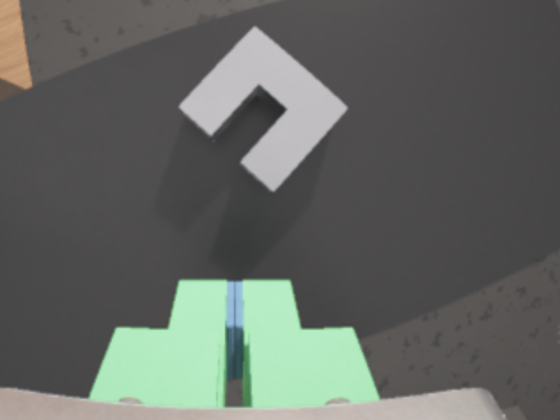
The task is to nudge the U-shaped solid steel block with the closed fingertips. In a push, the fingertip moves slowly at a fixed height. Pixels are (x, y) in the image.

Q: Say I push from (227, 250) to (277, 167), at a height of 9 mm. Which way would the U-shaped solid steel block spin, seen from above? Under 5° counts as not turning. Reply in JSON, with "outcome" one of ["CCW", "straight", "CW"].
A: {"outcome": "CCW"}
